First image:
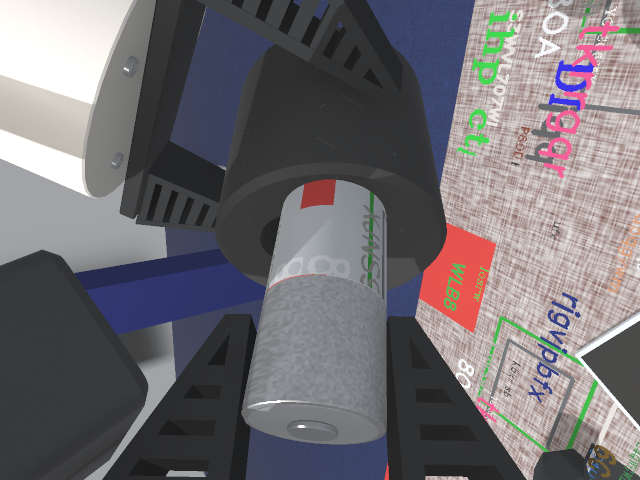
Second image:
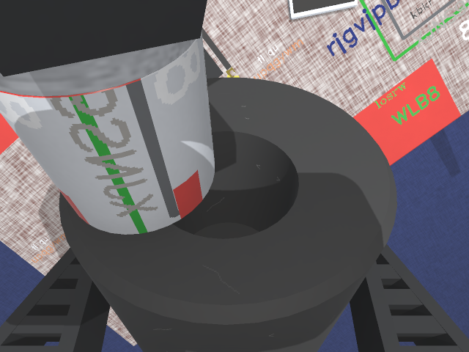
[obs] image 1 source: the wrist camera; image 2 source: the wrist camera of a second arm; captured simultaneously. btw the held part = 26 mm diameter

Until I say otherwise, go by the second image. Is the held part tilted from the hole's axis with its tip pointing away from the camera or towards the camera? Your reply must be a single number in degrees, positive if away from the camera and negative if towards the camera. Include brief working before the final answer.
Tip at (144,172)
20 mm back along its center line: (107,75)
If it were straight, that would be at (113,68)
The difference has a component of 6.0 px towards the camera
At about 3.49 px/mm, that's 6.0 / 3.49 = 1.7 mm
Its back end leans asin(1.7 / 20) = 5° that way, so its tip points away from the camera
=> 5
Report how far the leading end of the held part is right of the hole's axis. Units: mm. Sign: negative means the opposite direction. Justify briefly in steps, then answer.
Tip at (144,172), hole at (225,176)
Gap along the axis ≈ 1.2 mm
Pushed straight in, it lands at (145,176)
Its miss has a component of 78.6 px left
Scale that way ≈ 5.44 px/mm
Offset = 78.6 / 5.44 = 14.4 mm
=> -14.4
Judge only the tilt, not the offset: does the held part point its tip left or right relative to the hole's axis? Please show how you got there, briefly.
Tip at (144,172)
20 mm back along its center line: (107,75)
If it were straight, that would be at (113,68)
The difference has a component of 5.4 px left
At about 7.72 px/mm, that's 5.4 / 7.72 = 0.7 mm
Its back end leans asin(0.7 / 20) = 2° that way, so its tip points right
=> Right
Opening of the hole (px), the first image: (309,242)
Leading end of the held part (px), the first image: (333,216)
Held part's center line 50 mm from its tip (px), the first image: (312,427)
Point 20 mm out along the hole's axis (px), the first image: (306,307)
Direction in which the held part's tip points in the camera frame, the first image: [0.09, -0.78, 0.62]
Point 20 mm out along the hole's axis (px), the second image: (221,76)
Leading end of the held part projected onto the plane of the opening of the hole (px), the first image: (333,212)
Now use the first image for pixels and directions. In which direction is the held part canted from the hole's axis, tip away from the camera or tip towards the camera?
Away
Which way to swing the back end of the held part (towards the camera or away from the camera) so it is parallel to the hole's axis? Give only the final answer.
Away
